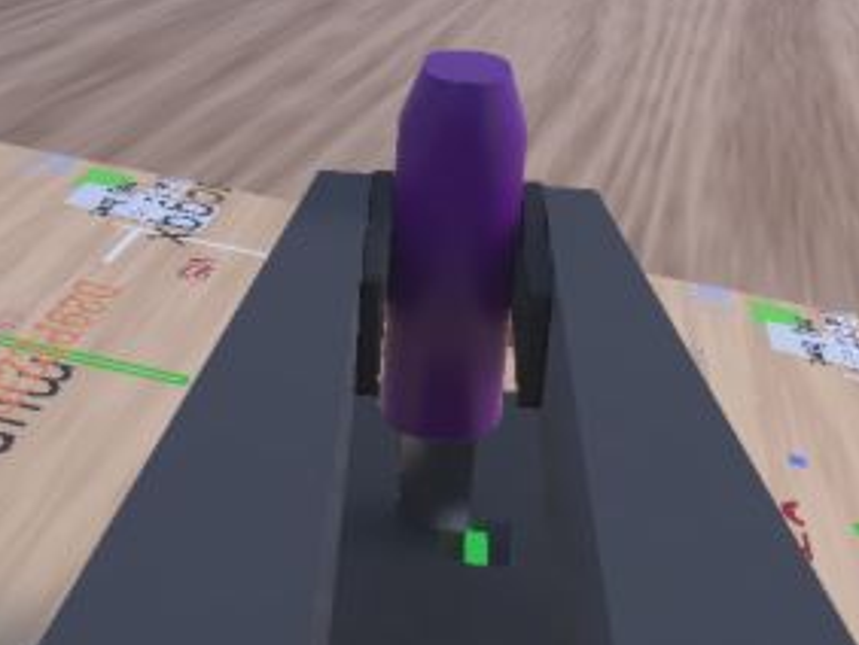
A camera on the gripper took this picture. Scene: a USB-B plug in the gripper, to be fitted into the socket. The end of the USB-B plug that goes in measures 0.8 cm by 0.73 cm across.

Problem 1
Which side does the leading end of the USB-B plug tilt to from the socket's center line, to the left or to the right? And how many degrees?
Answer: left, 1°
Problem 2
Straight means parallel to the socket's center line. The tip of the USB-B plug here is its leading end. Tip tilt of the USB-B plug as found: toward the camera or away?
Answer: As found, the tip is tilted 10° away from the camera.
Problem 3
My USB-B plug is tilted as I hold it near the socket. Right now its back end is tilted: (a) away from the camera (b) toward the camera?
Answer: b
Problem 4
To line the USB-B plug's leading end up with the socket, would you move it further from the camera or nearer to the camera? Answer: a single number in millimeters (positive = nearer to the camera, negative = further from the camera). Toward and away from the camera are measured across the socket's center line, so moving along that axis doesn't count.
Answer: +3.2
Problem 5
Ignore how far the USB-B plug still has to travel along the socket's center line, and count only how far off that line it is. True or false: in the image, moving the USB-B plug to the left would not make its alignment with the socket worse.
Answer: False
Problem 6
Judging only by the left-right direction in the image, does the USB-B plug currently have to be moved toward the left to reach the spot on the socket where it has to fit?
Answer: No
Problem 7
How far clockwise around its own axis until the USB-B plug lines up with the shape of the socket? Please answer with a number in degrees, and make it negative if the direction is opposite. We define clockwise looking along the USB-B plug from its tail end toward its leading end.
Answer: 0
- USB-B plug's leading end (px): (432, 504)
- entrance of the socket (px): (477, 541)
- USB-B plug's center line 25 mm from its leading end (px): (448, 299)
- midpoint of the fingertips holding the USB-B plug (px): (453, 228)
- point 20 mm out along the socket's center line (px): (490, 359)
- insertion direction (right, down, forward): [-0.06, 0.98, 0.17]
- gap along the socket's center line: 1.8 mm
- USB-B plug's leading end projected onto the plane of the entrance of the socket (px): (431, 520)
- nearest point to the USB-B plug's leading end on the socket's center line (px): (478, 525)
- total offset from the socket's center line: 5.9 mm
